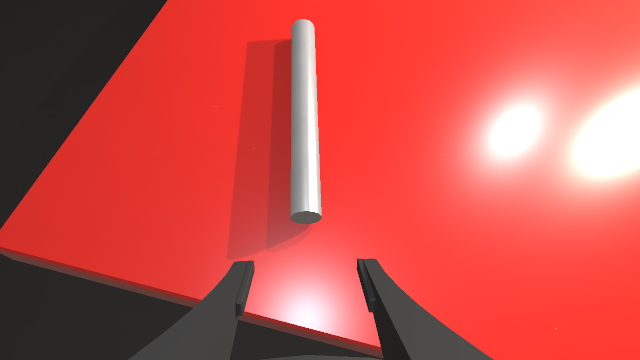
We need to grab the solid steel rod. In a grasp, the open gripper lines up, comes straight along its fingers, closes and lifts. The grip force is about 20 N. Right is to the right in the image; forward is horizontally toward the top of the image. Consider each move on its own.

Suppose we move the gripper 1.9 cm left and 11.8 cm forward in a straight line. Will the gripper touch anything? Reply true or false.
false

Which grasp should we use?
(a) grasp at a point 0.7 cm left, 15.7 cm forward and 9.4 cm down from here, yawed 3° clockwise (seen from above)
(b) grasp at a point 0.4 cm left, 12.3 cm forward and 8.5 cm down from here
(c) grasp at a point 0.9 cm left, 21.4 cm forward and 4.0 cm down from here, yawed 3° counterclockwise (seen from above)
(a)

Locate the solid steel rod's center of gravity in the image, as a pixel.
(304, 108)

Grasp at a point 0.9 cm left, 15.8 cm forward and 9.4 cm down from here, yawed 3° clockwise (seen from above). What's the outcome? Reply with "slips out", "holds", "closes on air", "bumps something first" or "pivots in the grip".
holds

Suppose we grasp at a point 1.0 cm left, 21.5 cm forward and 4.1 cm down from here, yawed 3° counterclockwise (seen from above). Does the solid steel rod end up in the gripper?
No

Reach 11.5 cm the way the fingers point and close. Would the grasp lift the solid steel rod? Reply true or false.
false
